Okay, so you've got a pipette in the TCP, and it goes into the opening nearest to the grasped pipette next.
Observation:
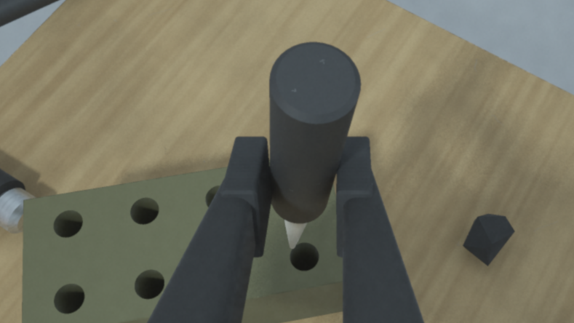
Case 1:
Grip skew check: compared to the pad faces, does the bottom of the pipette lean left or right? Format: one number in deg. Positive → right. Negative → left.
-6
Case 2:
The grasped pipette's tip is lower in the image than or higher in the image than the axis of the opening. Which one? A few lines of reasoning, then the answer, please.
Bottom at (292, 246), opening at (304, 256)
Gap along the axis ≈ 17.4 mm
Pushed straight in, it lands at (295, 259)
Its miss has a component of 3.1 px toward the bottom of the picture
Scale that way ≈ 2.9 px/mm
Offset = 3.1 / 2.9 = 1.1 mm
Final answer: Lower
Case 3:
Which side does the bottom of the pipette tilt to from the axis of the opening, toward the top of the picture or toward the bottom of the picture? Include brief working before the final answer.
Bottom at (292, 246)
50 mm back along its center line: (299, 199)
If it were straight, that would be at (280, 189)
The difference has a component of 8.7 px toward the bottom of the picture
At about 3.98 px/mm, that's 8.7 / 3.98 = 2.2 mm
Its top leans asin(2.2 / 50) = 3° that way, so its bottom points toward the top of the picture
Final answer: Up
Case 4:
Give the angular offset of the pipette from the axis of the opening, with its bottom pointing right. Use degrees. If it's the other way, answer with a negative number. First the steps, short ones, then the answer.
Bottom at (292, 246)
50 mm back along its center line: (299, 199)
If it were straight, that would be at (280, 189)
The difference has a component of 18.9 px right
At about 4.23 px/mm, that's 18.9 / 4.23 = 4.5 mm
Its top leans asin(4.5 / 50) = 5° that way, so its bottom points left
Final answer: -5
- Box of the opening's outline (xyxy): [289, 242, 318, 271]
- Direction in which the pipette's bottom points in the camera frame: [-0.11, 0.35, 0.93]
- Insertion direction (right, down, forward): [-0.02, 0.39, 0.92]
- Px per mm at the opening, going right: 3.0
